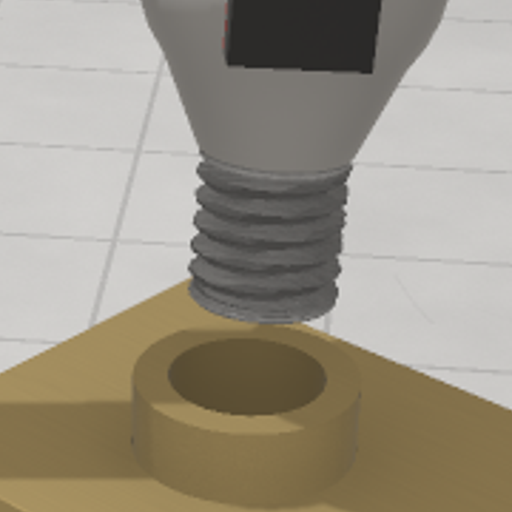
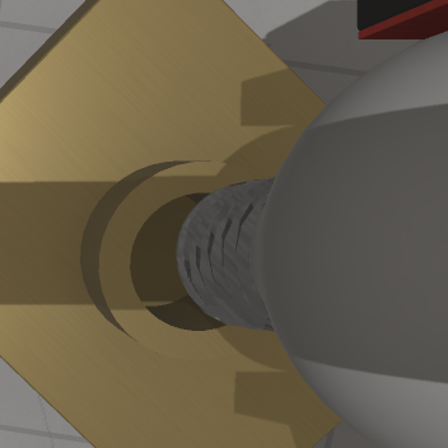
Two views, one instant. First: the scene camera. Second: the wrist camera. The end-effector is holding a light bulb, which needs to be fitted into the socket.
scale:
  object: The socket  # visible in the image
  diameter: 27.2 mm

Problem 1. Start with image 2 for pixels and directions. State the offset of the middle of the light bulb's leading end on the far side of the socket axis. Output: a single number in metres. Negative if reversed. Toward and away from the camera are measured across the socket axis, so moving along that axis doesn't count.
+0.0011
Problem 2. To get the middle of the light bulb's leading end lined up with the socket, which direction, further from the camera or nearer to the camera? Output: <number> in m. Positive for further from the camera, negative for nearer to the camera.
-0.0011
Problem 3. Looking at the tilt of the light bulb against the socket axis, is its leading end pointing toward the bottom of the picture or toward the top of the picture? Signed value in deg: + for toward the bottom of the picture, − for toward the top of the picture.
+7
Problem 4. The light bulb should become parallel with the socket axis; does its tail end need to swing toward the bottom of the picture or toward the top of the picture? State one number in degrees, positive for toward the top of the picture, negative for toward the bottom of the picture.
-7
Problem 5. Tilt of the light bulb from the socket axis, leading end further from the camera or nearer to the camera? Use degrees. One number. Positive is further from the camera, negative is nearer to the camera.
-1
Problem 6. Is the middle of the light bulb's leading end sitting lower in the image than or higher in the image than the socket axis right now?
higher
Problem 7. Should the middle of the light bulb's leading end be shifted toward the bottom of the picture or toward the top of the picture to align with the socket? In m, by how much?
0.0036 m down
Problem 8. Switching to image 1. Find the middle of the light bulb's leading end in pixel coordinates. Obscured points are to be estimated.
[261, 298]
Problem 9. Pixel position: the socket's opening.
[247, 376]
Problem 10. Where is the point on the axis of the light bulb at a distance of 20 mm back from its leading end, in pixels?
[272, 183]
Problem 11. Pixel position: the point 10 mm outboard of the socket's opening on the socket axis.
[249, 323]
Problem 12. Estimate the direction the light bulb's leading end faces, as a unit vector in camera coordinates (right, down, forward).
[-0.06, 0.86, 0.50]
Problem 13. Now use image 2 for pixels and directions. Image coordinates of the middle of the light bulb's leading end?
[244, 254]
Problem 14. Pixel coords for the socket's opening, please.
[201, 262]
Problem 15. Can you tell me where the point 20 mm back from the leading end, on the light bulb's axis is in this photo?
[315, 254]
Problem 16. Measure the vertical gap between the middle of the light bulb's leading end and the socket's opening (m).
0.0130
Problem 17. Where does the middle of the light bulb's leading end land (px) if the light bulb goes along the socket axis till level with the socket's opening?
[212, 246]
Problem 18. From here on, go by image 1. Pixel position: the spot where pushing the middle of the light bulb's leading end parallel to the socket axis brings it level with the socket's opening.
[257, 366]
